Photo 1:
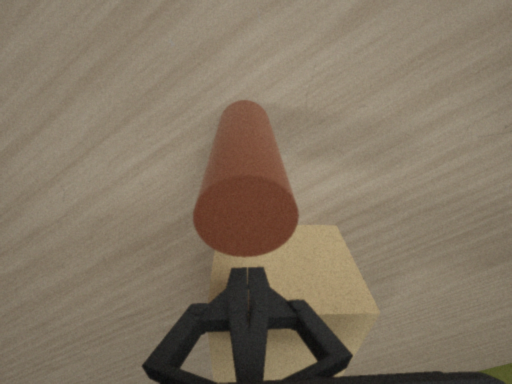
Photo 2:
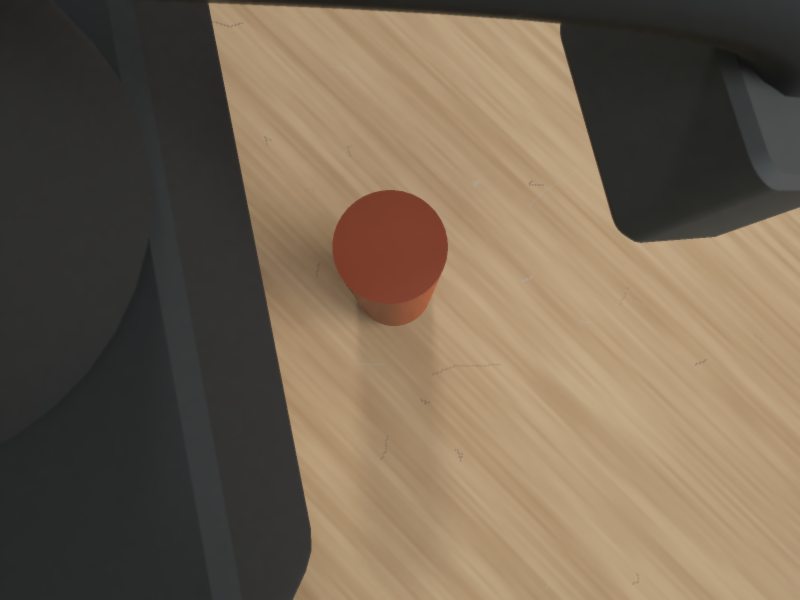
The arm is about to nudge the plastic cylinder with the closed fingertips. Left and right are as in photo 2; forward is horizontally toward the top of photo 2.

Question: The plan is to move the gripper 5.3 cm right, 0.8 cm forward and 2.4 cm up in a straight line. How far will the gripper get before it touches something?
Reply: About 4.1 cm
